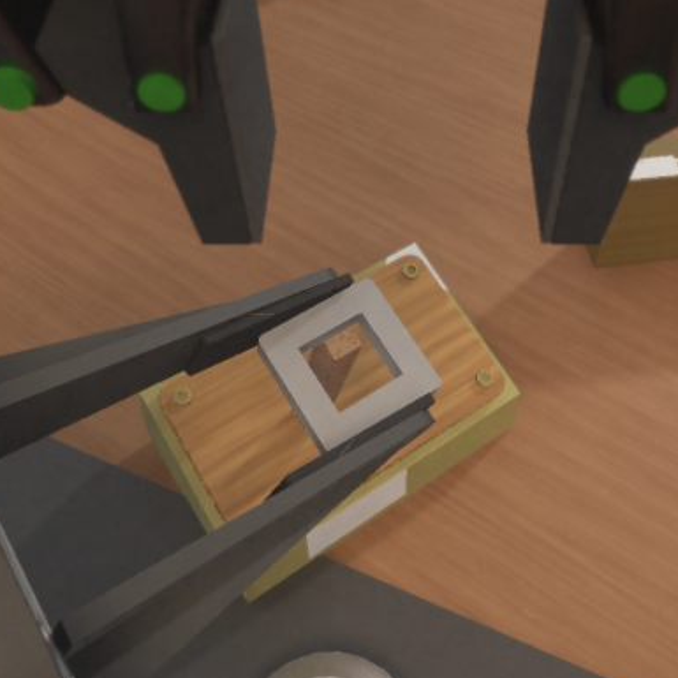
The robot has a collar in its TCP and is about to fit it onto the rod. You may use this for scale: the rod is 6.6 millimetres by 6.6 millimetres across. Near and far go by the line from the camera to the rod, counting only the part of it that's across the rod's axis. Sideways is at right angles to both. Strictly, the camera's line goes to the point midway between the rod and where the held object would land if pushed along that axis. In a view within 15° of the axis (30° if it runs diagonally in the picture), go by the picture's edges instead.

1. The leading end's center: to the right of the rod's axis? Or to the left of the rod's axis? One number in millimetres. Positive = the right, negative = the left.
3.7

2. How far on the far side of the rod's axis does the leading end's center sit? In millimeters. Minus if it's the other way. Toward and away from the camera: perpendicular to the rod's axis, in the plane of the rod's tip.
-6.0

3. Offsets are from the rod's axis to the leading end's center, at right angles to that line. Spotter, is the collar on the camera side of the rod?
Yes

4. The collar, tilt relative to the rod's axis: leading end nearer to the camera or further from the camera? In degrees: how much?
1° nearer

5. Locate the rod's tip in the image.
(340, 339)

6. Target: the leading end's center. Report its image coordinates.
(346, 370)

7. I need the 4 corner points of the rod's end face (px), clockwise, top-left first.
(318, 333), (345, 318), (362, 345), (335, 360)

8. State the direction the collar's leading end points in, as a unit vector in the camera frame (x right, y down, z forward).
[-0.20, 0.49, 0.85]

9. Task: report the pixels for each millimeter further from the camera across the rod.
4.6

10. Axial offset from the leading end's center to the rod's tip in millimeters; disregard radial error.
1.3 mm

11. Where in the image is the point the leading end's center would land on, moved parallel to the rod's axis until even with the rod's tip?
(345, 372)

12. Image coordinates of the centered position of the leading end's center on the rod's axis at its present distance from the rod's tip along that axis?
(341, 337)
